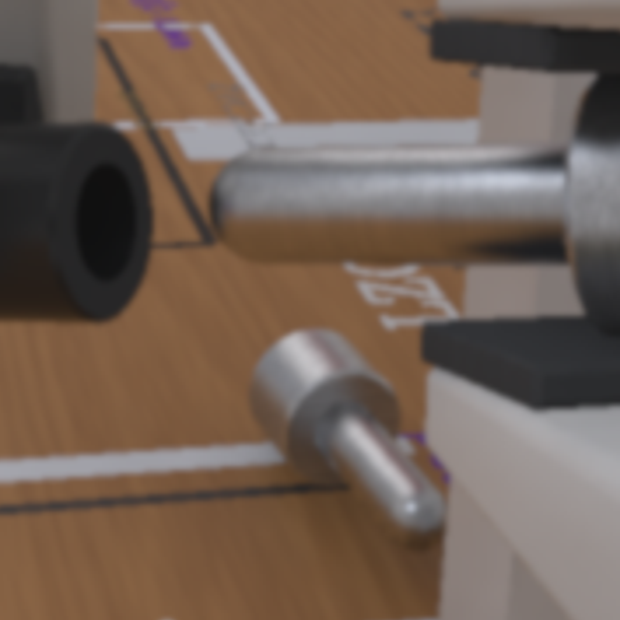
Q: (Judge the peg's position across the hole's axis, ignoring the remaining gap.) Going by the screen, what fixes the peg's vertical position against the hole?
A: Bring it lower

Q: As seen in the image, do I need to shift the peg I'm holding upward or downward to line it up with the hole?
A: downward

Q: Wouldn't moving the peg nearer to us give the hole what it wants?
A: No
